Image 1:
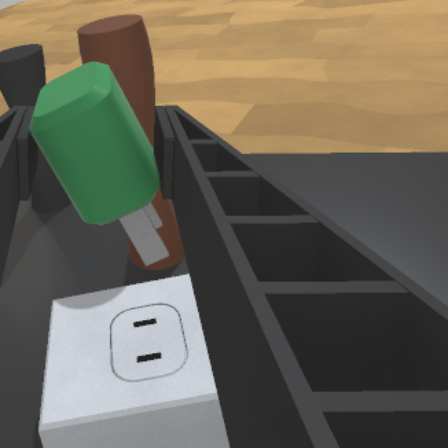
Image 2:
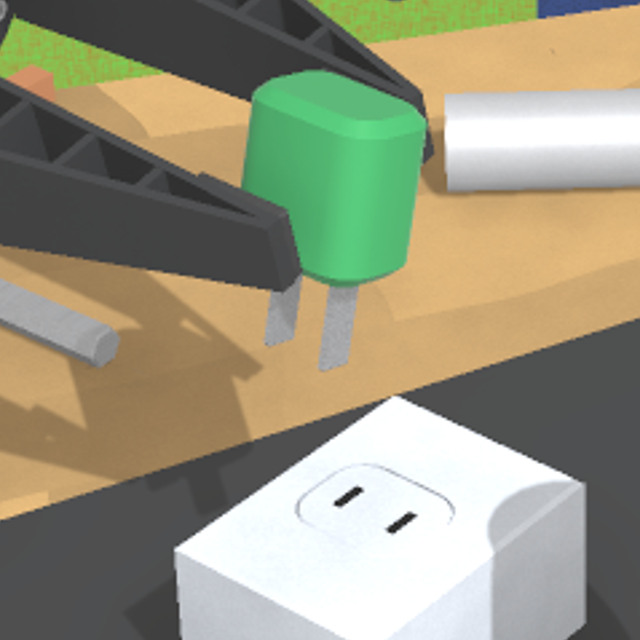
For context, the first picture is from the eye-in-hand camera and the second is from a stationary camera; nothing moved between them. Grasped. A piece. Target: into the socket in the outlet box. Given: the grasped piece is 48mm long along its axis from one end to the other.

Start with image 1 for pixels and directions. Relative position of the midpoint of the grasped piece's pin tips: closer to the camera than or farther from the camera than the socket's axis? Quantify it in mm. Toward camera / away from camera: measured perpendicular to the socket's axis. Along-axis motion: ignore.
closer, 8 mm
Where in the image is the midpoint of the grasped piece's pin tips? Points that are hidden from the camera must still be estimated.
[155, 244]
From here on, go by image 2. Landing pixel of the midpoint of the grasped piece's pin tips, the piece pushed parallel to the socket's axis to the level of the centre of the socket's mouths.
[313, 517]
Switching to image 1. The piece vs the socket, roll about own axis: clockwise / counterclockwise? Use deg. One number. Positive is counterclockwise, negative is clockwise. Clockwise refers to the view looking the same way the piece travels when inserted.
0
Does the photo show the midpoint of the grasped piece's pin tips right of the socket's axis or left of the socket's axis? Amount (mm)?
right, 8 mm
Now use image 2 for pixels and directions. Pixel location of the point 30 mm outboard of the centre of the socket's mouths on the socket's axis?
[369, 373]
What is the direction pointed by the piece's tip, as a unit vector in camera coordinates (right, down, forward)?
[-0.16, 0.95, 0.27]
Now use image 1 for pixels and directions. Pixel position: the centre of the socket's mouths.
[146, 339]
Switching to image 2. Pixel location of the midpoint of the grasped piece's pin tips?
[305, 354]
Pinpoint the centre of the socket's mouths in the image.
[374, 509]
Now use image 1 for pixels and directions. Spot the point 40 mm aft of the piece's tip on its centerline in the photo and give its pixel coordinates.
[82, 115]
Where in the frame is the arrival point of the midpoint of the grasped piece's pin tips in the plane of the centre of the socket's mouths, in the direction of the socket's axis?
[179, 354]
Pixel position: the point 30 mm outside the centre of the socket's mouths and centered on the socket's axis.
[126, 250]
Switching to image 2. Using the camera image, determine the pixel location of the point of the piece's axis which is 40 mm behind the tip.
[335, 140]
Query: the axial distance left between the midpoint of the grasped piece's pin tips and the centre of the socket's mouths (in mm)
35 mm
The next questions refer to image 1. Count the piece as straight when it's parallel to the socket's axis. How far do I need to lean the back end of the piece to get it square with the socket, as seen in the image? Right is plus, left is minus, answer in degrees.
15°
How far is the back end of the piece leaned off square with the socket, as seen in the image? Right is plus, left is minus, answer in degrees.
-15°
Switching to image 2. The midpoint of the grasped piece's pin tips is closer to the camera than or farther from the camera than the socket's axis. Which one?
closer
